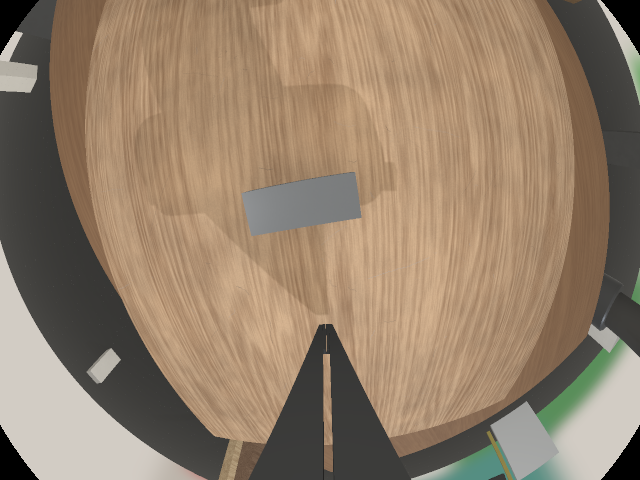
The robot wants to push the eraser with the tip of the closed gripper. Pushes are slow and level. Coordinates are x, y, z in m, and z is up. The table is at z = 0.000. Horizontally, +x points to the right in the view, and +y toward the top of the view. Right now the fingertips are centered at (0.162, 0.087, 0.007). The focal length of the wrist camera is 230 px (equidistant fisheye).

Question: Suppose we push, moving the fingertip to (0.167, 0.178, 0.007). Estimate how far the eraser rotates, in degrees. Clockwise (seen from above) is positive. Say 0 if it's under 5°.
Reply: -45
